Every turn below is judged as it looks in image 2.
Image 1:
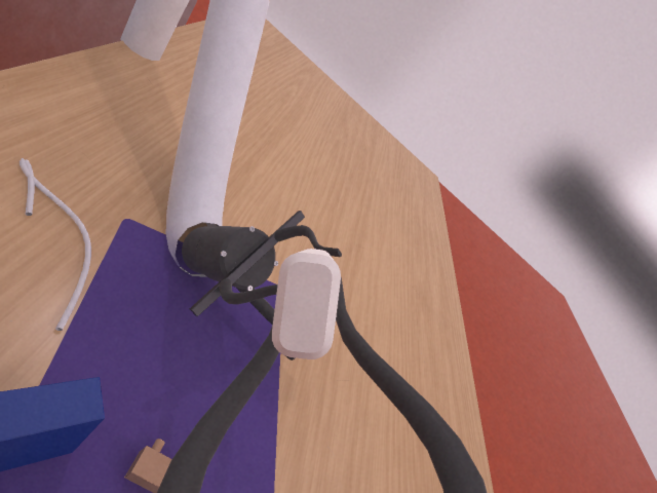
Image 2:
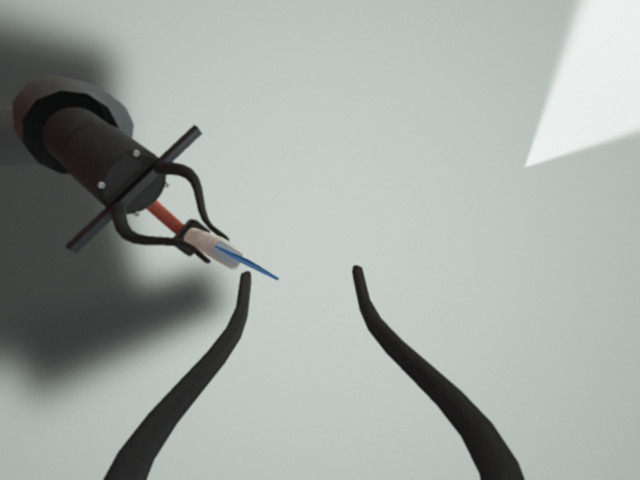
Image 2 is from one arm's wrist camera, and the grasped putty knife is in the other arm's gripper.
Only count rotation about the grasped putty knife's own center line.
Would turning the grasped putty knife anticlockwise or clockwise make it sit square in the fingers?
Clockwise
